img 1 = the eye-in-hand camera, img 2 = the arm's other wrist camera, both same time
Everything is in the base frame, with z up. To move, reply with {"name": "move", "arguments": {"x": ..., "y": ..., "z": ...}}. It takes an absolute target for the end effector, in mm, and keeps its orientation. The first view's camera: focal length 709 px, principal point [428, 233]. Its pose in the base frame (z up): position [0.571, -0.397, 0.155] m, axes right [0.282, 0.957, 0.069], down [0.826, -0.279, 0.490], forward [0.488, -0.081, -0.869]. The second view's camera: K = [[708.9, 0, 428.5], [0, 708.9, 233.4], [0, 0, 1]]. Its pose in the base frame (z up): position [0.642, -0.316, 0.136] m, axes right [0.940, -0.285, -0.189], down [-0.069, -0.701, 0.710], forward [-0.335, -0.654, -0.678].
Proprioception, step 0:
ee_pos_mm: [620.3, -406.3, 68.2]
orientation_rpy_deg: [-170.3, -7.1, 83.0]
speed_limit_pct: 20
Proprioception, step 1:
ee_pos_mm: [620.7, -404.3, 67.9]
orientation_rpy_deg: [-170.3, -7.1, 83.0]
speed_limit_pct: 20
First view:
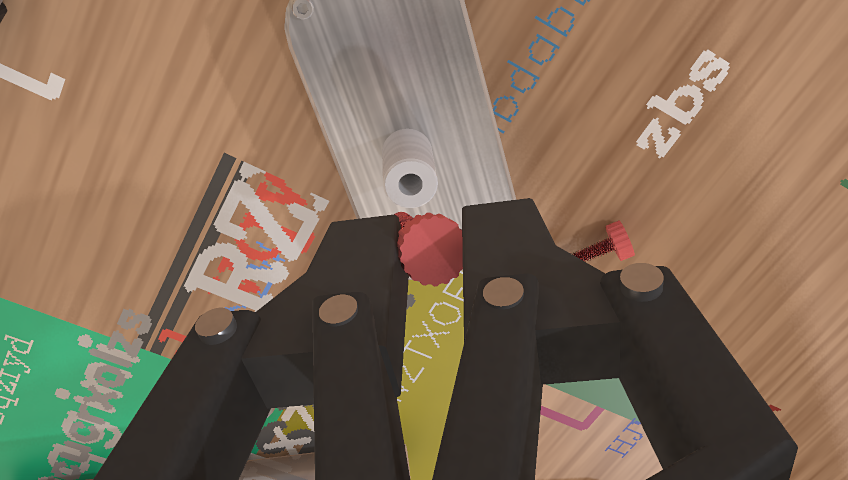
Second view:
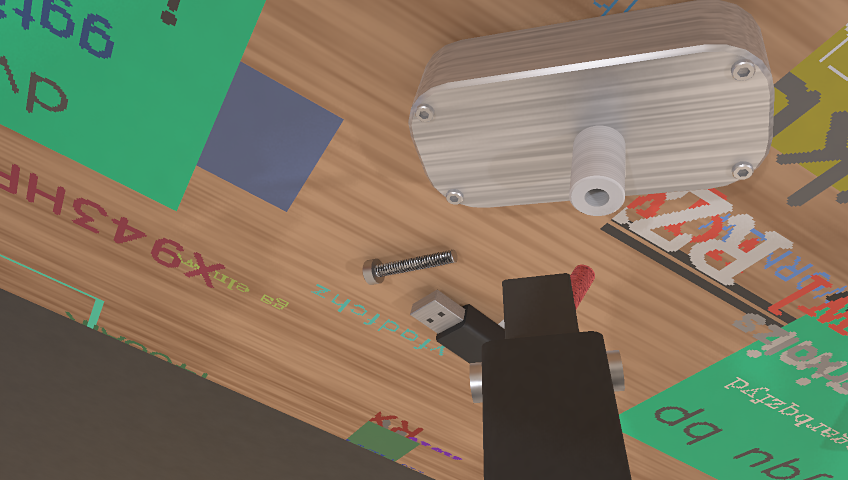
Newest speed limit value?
20%
